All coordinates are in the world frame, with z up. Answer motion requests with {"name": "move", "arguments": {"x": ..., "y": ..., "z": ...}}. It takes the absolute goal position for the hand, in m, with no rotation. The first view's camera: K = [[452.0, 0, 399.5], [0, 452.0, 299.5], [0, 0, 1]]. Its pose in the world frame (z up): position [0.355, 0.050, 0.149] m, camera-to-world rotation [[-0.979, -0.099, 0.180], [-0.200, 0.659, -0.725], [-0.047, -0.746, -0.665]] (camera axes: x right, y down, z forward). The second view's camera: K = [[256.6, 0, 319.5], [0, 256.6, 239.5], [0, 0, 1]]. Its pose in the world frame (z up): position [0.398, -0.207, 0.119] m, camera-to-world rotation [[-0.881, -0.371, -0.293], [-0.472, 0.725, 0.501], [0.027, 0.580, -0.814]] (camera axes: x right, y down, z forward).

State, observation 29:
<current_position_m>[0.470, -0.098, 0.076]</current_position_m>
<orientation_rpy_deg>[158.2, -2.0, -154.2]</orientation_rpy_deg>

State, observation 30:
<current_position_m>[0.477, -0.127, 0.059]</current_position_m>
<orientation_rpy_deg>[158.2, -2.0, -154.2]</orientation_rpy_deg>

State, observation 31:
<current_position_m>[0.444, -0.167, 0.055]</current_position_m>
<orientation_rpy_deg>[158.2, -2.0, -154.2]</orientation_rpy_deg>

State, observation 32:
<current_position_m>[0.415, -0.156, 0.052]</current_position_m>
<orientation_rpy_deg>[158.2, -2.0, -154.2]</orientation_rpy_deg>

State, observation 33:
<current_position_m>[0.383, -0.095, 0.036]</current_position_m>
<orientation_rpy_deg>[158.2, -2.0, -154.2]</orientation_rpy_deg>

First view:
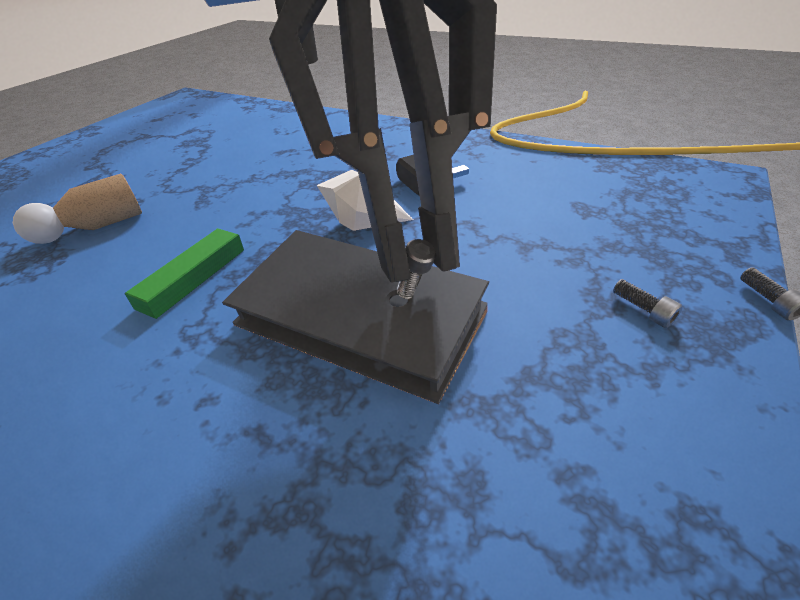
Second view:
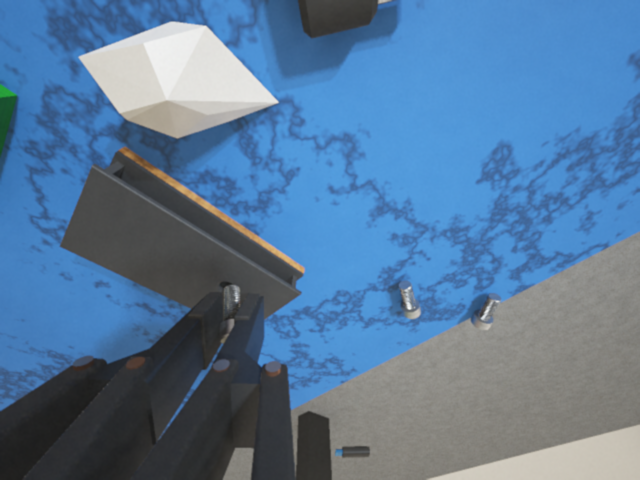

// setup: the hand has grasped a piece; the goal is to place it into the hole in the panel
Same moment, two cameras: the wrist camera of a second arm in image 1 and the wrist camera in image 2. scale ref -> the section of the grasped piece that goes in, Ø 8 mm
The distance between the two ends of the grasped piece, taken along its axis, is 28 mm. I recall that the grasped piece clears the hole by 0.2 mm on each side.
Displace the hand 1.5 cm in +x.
{"name": "move", "arguments": {"x": 0.398, "y": -0.095, "z": 0.036}}
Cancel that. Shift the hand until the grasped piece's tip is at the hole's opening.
{"name": "move", "arguments": {"x": 0.386, "y": -0.092, "z": 0.034}}
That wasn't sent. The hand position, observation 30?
[0.477, -0.127, 0.059]
